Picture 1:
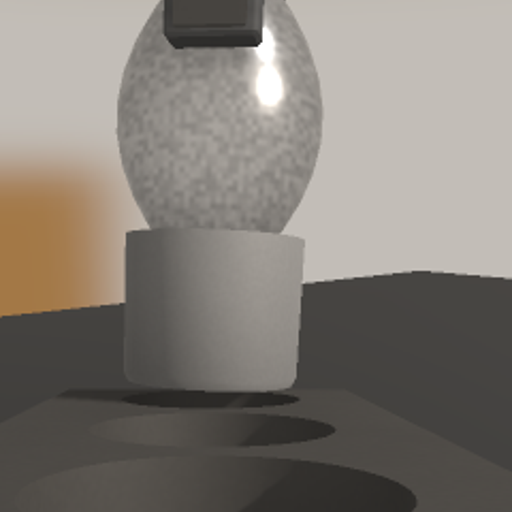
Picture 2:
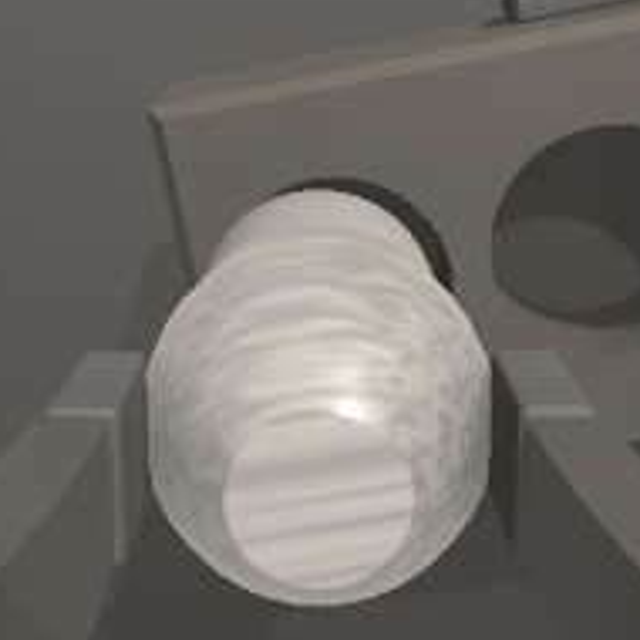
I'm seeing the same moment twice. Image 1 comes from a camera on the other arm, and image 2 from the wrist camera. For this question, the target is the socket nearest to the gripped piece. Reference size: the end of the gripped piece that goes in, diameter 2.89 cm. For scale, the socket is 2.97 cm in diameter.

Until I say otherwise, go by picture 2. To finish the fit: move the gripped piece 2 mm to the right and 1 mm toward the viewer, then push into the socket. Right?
Not yet. Tilt the gripped piece's rear end 2° away from the viewer, pivoting on its tip. Then make that move, and guide it straight in.

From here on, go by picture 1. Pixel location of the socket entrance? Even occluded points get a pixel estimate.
(210,398)

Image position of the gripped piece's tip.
(209,381)

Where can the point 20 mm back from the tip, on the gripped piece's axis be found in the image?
(214,258)

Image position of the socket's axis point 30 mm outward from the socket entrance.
(210,208)

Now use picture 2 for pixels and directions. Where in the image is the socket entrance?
(335,293)

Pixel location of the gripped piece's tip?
(317,303)

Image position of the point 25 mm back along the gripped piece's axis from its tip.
(318,364)

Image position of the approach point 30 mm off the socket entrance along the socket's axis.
(335,376)

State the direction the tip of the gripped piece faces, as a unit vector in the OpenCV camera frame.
[0.01, -0.23, 0.97]

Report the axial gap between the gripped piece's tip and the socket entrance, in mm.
3 mm

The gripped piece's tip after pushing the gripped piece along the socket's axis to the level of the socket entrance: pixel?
(318,297)

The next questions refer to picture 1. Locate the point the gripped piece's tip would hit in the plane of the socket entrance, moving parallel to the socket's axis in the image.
(209,397)
